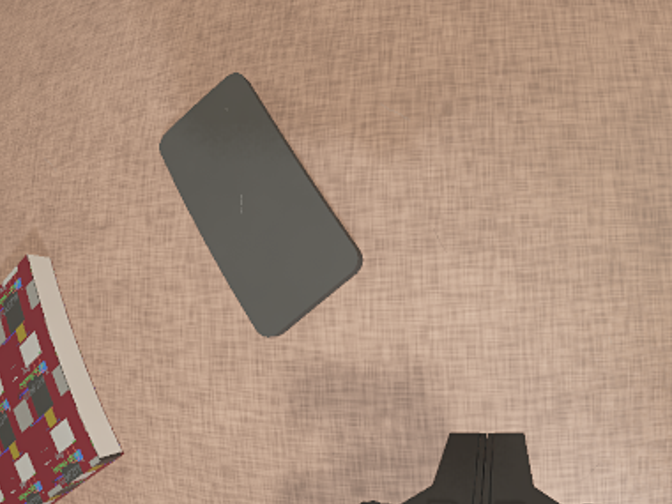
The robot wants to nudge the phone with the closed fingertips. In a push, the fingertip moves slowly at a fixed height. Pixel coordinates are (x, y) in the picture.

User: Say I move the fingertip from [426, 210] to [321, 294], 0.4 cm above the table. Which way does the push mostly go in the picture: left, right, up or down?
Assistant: left

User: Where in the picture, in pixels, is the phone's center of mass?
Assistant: [248, 196]

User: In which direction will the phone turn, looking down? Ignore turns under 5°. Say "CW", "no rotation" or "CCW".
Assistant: CW
